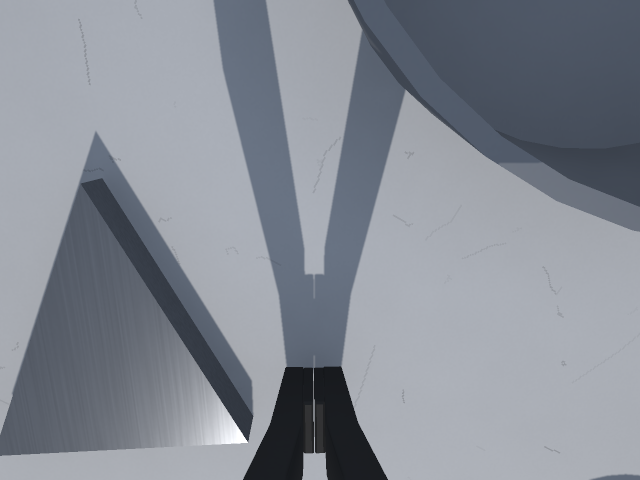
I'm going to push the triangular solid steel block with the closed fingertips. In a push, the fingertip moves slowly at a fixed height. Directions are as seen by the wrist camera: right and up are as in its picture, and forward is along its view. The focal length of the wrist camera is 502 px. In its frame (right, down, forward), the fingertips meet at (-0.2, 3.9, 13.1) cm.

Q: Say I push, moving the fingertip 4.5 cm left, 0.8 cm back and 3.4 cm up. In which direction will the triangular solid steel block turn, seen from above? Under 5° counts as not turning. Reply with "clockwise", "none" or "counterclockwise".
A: counterclockwise
